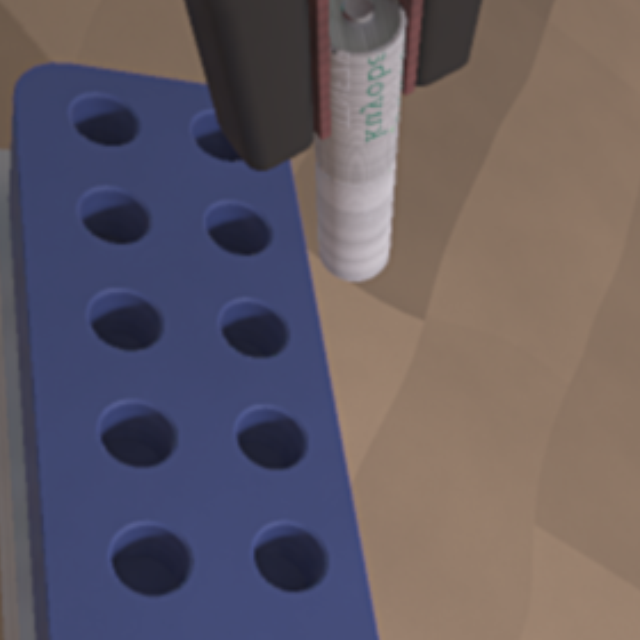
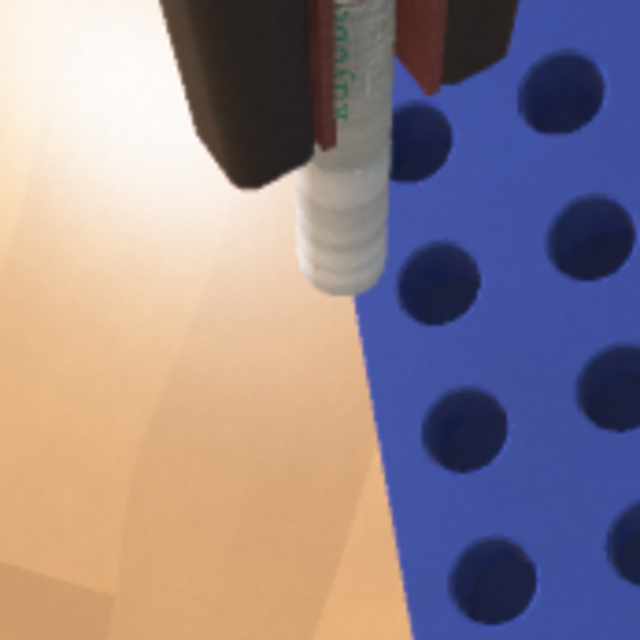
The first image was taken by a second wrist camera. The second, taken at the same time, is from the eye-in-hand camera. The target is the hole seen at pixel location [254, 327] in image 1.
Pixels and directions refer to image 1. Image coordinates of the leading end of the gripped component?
x=353, y=251

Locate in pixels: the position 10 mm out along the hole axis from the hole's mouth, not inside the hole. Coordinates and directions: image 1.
x=267, y=291

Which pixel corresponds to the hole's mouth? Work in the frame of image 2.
x=465, y=429

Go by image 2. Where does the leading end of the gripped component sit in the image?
x=342, y=260

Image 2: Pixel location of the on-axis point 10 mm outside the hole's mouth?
x=449, y=406

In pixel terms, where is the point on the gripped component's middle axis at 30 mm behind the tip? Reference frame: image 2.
x=340, y=76

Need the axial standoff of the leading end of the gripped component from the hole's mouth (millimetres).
35 mm

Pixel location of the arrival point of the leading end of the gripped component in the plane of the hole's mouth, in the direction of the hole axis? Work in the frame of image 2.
x=415, y=364

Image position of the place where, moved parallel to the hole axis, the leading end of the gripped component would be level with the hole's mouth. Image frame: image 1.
x=292, y=384

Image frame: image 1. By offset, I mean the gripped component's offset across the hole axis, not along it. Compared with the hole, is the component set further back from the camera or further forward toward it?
Further forward

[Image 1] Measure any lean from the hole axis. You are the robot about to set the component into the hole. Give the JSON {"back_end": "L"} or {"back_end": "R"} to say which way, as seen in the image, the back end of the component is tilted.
{"back_end": "L"}

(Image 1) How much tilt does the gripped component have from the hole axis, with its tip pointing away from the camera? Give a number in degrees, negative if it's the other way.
14
